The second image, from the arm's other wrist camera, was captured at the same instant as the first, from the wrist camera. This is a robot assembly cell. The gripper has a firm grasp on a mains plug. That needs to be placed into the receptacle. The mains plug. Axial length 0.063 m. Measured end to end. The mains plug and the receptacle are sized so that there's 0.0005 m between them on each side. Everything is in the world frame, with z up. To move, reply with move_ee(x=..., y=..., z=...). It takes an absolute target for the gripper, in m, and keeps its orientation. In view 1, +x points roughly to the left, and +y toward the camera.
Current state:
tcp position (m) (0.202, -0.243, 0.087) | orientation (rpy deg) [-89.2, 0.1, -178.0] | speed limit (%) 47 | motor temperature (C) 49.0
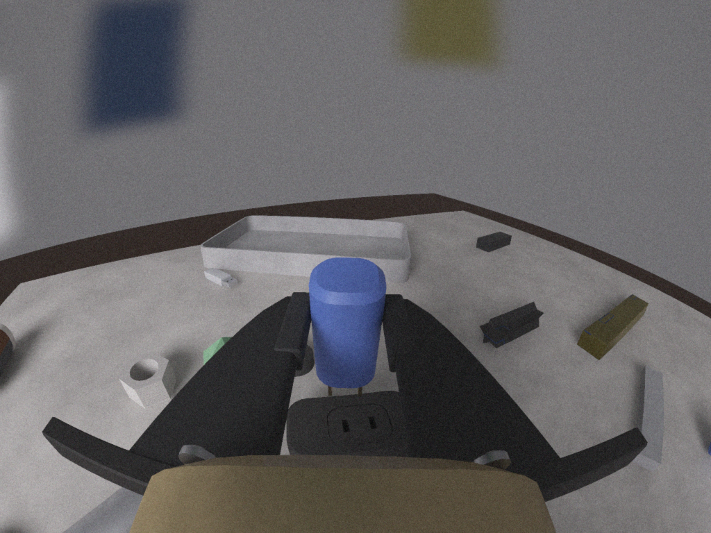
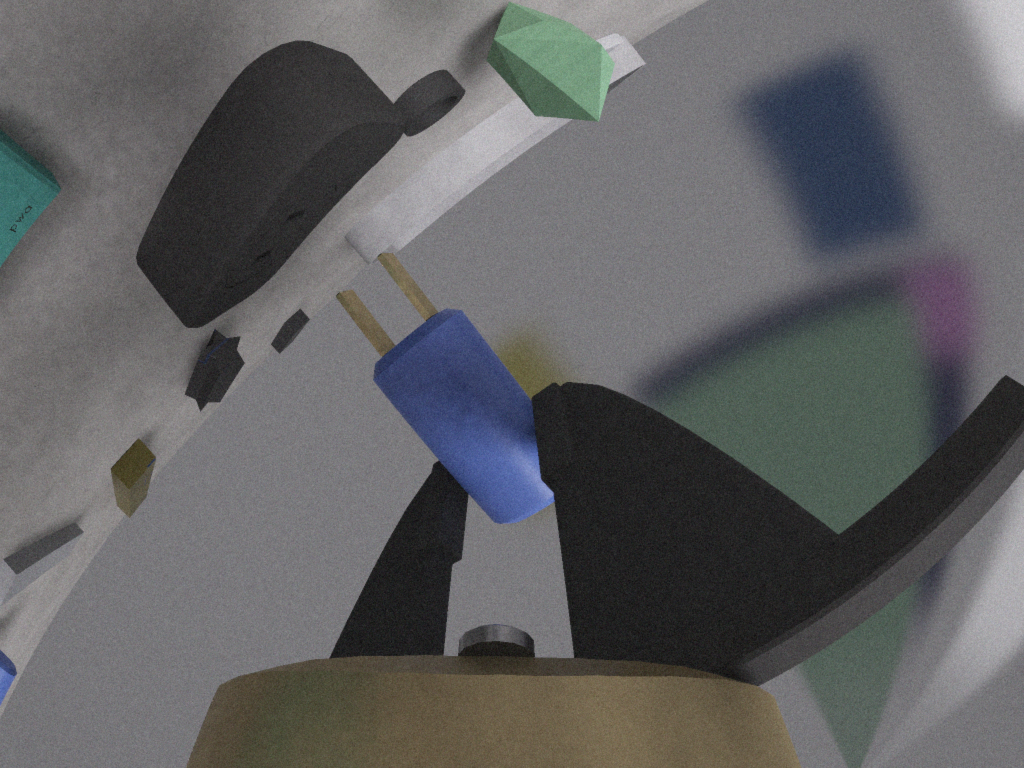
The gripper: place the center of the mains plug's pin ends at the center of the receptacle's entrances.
move_ee(x=0.195, y=-0.238, z=0.069)
